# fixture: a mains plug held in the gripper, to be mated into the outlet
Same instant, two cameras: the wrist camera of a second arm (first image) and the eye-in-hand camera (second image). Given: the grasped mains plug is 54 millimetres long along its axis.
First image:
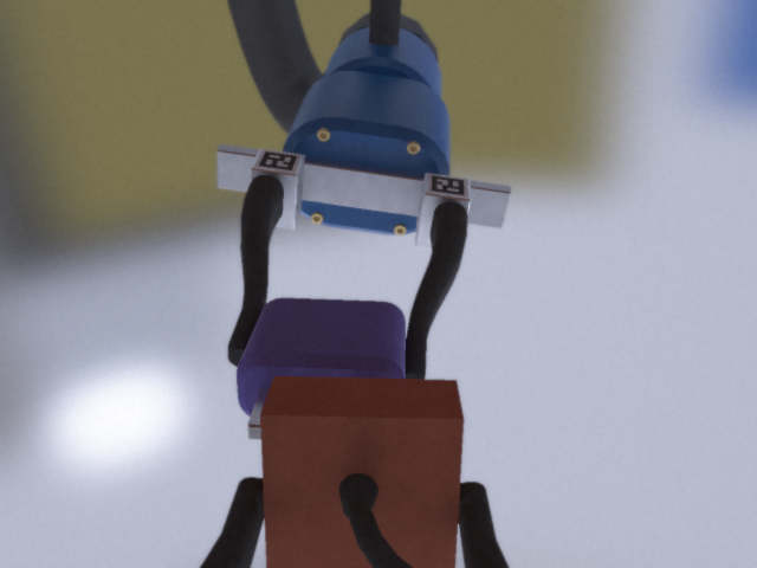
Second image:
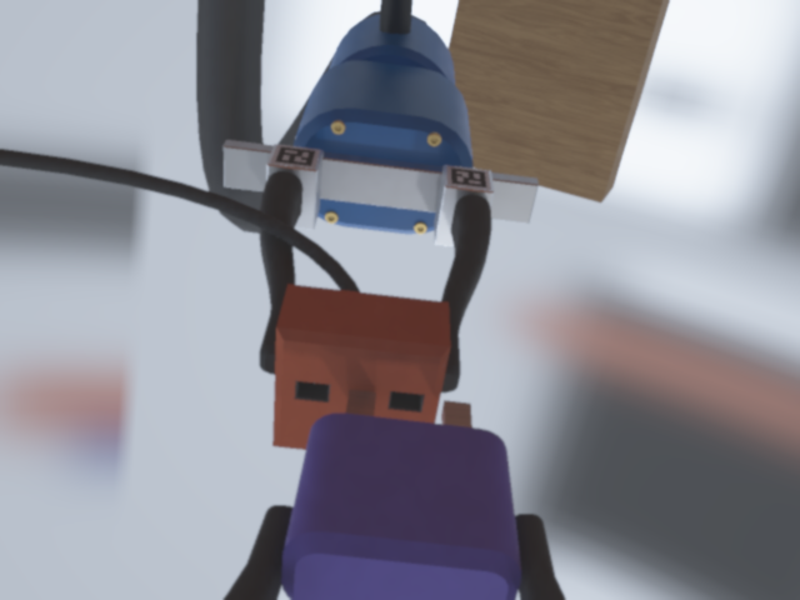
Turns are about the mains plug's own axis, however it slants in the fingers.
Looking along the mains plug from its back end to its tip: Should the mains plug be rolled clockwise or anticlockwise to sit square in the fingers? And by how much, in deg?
6° anticlockwise
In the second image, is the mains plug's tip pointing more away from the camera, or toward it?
away
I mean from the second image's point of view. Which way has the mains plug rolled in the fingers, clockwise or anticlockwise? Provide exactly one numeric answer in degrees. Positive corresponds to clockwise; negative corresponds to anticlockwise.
6
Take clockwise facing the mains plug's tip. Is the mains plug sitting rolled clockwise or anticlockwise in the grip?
anticlockwise
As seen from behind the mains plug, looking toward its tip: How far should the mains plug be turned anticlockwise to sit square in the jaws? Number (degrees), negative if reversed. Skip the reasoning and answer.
6
